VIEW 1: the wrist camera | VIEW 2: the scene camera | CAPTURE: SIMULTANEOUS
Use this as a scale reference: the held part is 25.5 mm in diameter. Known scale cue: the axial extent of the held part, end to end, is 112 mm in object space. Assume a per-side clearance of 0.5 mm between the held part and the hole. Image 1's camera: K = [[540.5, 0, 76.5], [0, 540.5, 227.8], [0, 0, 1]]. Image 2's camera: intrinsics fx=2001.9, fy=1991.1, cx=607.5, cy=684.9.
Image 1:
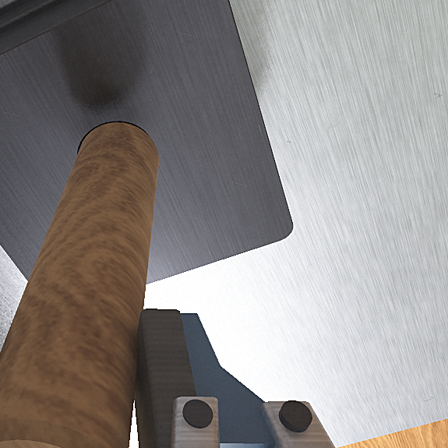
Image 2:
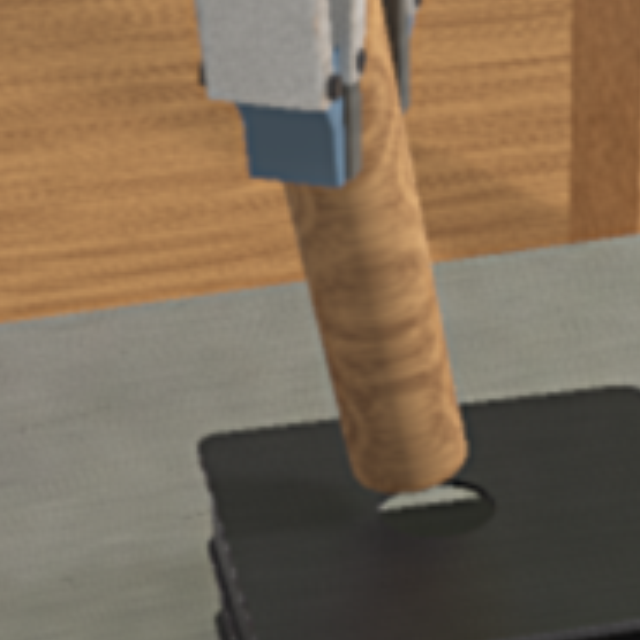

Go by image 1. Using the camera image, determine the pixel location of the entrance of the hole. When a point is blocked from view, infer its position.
[115, 155]
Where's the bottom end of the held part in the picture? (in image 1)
[119, 157]
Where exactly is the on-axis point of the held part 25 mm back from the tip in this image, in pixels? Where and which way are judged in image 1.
[109, 196]
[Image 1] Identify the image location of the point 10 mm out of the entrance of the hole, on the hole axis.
[117, 171]
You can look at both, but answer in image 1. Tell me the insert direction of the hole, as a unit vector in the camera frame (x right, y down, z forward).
[-0.01, -0.64, 0.77]
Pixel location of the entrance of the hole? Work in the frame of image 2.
[436, 507]
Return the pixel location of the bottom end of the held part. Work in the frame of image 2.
[410, 463]
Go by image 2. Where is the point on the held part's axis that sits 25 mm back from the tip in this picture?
[390, 371]
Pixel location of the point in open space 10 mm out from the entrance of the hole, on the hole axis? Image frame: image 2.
[435, 468]
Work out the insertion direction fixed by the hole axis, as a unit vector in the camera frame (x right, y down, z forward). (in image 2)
[-0.02, 0.82, 0.57]
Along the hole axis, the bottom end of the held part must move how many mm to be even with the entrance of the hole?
10.4 mm
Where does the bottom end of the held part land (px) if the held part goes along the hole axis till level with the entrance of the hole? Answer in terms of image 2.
[411, 504]
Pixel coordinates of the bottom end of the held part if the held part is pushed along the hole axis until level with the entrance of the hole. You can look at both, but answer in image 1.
[116, 140]
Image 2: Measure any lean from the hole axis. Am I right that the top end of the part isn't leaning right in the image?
Yes
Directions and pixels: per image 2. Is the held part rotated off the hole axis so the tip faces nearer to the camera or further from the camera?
Further
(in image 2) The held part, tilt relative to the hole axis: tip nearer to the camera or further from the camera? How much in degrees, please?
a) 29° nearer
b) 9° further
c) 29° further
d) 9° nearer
b
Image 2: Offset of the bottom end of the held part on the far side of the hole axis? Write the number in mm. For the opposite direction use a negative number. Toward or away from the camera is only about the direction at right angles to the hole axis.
+1.5
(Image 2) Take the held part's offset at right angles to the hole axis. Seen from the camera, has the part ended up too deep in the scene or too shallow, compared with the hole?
Too deep
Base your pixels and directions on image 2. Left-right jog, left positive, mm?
-5.6 mm
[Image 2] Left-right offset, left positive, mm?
5.6 mm
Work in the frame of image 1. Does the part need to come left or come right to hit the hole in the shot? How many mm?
Left, 1.0 mm
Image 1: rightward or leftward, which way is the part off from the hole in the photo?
rightward
